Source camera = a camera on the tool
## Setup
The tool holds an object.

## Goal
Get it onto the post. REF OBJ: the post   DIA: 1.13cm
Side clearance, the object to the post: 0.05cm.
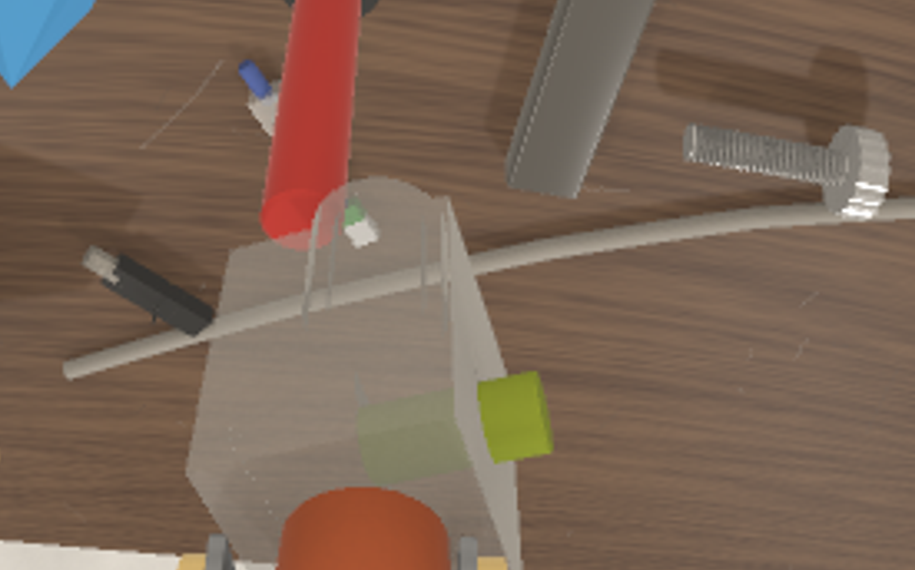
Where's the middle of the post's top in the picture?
(301, 224)
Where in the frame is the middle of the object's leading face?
(379, 232)
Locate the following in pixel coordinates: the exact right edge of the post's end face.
(337, 226)
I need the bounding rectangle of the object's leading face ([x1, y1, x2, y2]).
[312, 176, 446, 285]
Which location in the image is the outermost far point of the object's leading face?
(373, 285)
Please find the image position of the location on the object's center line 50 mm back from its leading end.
(365, 519)
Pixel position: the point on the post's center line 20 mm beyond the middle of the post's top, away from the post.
(289, 334)
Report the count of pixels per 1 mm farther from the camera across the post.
5.4
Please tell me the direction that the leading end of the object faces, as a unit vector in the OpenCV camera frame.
[0.03, -0.77, 0.63]
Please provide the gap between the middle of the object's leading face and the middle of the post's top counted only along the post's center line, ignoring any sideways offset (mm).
2.4 mm
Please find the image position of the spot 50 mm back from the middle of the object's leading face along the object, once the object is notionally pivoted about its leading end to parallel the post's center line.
(364, 560)
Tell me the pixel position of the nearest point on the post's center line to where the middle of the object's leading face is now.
(300, 236)
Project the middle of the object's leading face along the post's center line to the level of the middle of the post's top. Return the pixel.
(380, 220)
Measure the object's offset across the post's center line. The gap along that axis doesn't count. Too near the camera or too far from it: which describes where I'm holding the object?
Too near the camera.
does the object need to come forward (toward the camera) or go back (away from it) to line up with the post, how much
back, 1.7 mm
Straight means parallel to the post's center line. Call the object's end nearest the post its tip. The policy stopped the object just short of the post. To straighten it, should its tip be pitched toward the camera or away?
Its tip should be pitched toward the camera.
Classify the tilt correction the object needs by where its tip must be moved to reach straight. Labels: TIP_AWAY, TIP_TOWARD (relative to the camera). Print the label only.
TIP_TOWARD
